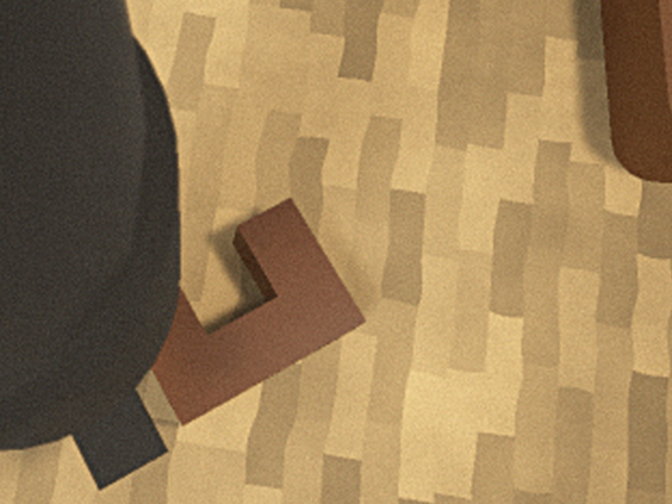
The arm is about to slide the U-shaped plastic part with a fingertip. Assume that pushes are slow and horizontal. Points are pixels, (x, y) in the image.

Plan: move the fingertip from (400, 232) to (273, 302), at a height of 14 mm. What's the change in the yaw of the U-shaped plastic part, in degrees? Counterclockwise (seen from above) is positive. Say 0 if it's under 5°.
0
